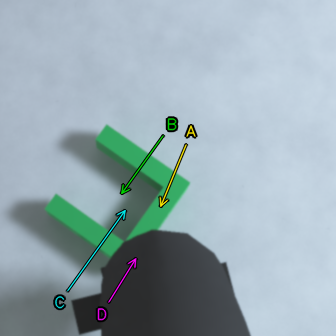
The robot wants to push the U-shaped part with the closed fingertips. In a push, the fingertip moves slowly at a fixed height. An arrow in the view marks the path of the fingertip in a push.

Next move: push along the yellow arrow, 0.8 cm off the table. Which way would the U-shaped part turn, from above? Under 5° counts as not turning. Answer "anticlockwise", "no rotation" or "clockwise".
clockwise
